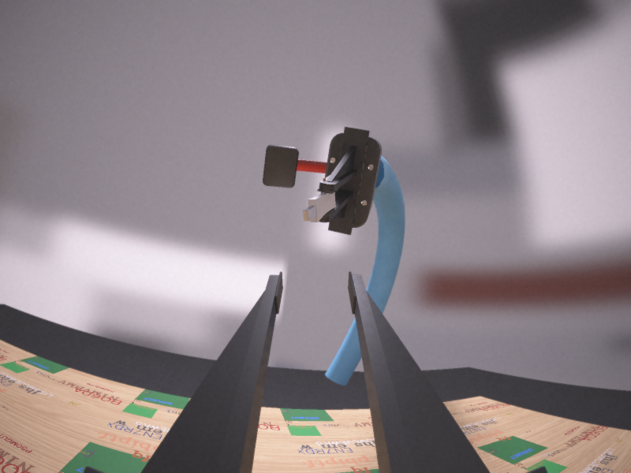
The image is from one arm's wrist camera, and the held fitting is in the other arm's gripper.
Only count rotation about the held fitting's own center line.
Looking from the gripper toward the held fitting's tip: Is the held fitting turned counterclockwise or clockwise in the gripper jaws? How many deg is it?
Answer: clockwise, 14°

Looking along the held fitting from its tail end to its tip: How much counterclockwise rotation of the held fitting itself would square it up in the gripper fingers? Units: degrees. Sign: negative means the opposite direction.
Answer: 14
